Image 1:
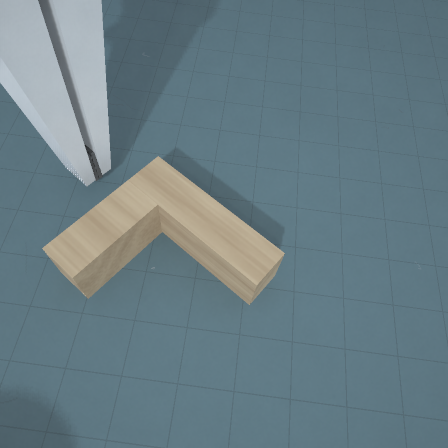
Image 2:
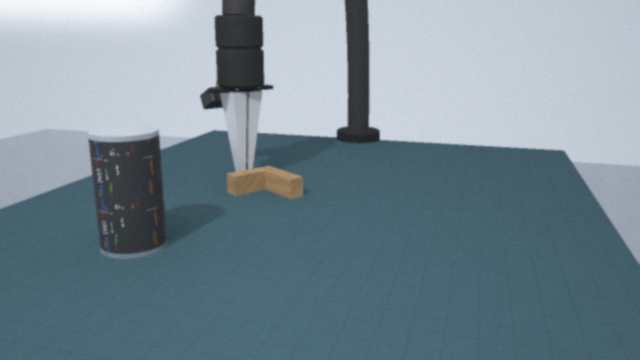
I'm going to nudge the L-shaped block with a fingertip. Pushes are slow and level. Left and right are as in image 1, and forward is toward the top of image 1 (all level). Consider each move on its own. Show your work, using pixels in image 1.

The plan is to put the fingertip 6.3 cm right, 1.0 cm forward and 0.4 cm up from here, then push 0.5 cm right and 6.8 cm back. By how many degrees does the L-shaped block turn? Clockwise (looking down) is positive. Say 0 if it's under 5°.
Center of mass: (167, 233)
Path: (207, 155) to (214, 269)
Looking along the push, its line passes 2.2 cm left of the center of mass.
Pushing on the left turns it clockwise.
Answer: 25

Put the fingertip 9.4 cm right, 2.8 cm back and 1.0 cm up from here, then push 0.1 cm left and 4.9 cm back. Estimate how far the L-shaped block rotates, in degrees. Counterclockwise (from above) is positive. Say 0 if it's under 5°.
Center of mass: (167, 233)
Path: (268, 209) to (273, 306)
Looking along the push, its line passes 4.9 cm left of the center of mass.
Pushing on the left turns it clockwise.
Answer: -24

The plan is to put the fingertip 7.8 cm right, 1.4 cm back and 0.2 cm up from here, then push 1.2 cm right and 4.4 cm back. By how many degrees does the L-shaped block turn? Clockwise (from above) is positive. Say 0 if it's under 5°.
Center of mass: (167, 233)
Path: (235, 195) to (262, 273)
Looking along the push, its line passes 3.9 cm left of the center of mass.
Pushing on the left turns it clockwise.
Answer: 17

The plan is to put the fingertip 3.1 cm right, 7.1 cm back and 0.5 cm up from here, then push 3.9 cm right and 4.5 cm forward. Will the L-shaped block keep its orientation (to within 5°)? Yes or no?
Center of mass: (167, 233)
Path: (131, 296) to (219, 212)
Looking along the push, its line passes 1.1 cm right of the center of mass.
Pushing on the right turns it counterclockwise.
Answer: No

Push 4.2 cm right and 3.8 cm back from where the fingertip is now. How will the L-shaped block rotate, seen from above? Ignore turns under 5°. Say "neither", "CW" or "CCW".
Center of mass: (167, 233)
Path: (89, 170) to (163, 234)
Looking along the push, its line passes 0.1 cm right of the center of mass.
That leaves almost no lever to turn it.
Answer: neither

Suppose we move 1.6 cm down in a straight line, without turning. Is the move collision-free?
Path of the gripper's tip: (89, 170) to (96, 187)
Height above the table: 1.0 cm to -0.6 cm
After 1.0 cm, a finger hits the table at (85, 172).
Answer: No
